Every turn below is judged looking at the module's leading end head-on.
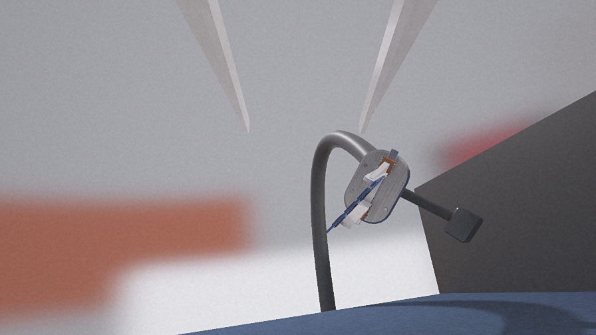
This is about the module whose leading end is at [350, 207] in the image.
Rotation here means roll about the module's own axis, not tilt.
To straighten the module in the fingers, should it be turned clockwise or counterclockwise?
Counterclockwise
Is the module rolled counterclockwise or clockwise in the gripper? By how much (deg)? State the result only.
Clockwise, 15.4 degrees
